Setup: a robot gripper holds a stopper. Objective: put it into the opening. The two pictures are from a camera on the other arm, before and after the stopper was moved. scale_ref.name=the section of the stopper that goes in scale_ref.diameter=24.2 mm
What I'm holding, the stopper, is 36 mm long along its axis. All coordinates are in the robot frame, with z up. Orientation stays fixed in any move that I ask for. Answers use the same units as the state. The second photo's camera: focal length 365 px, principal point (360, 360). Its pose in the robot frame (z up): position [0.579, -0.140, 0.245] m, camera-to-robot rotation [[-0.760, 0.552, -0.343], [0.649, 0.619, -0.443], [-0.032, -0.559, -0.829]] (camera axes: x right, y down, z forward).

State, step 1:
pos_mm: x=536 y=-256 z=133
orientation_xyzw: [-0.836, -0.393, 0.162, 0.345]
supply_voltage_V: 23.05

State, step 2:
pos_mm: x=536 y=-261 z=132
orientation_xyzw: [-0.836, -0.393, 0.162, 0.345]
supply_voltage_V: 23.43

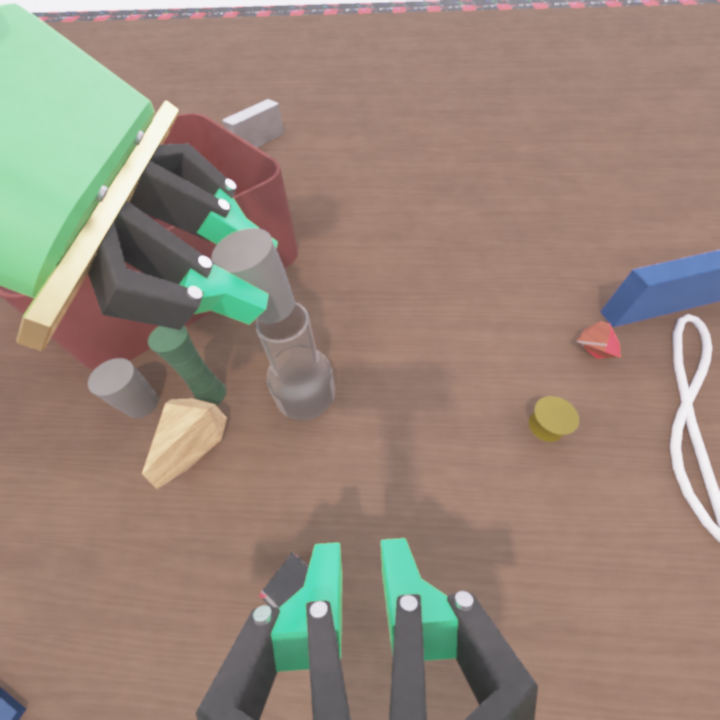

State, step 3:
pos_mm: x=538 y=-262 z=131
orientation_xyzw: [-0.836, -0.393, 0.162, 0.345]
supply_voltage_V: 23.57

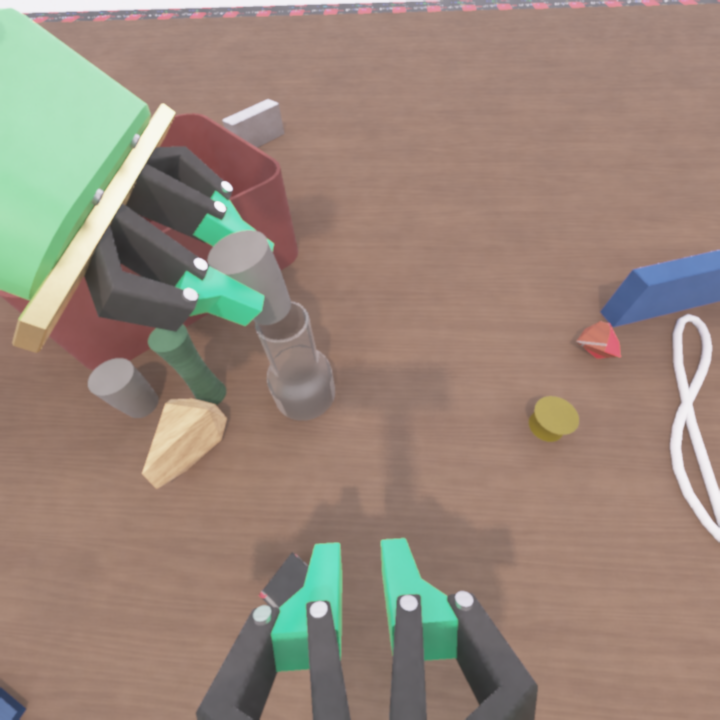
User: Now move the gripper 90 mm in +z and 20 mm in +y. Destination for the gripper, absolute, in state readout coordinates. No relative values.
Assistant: x=538 y=-242 z=221
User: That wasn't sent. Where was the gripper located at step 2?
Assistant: x=536 y=-261 z=132
